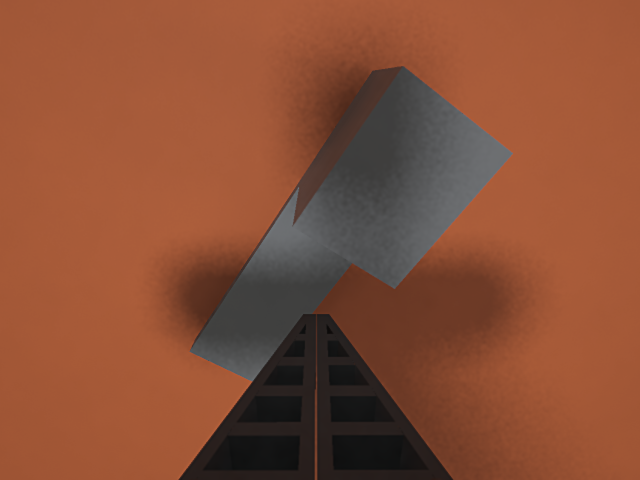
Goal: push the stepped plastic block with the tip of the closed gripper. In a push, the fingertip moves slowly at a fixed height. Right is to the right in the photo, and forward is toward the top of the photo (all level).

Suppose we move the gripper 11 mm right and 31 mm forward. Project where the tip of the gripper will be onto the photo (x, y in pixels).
(357, 227)

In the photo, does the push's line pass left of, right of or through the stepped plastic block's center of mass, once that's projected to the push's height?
Through it

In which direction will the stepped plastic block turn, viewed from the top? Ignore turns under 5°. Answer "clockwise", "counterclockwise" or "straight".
straight

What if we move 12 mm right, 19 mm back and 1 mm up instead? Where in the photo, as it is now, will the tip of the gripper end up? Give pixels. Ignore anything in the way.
(353, 369)

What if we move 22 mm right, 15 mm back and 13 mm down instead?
(378, 331)

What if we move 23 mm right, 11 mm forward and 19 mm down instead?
(382, 259)

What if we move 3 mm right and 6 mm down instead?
(326, 308)
